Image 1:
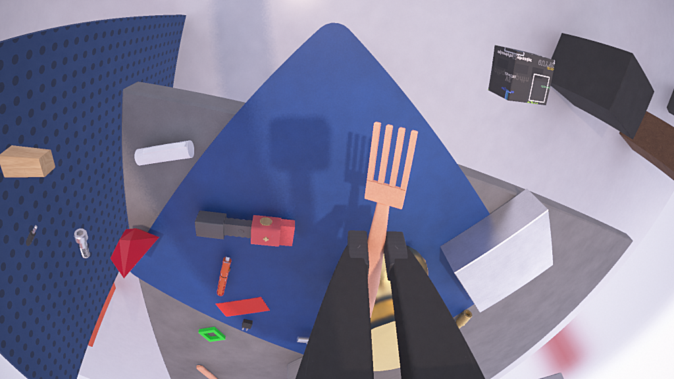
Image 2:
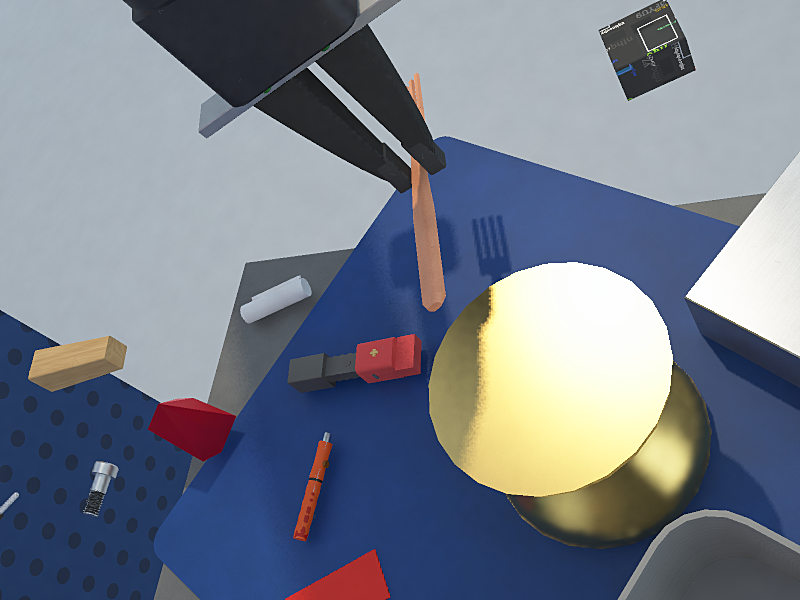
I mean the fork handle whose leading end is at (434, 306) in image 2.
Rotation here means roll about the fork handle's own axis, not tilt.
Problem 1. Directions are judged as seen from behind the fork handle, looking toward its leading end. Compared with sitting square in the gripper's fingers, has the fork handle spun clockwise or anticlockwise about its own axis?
Clockwise

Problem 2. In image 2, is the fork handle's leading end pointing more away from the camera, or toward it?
Toward

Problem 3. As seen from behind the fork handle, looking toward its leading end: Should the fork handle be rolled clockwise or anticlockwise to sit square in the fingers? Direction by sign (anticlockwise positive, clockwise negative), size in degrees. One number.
22

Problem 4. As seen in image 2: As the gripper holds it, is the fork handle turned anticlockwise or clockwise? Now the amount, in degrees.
22 degrees anticlockwise

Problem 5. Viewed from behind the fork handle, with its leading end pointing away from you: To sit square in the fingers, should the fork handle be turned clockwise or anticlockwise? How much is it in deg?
22 degrees anticlockwise
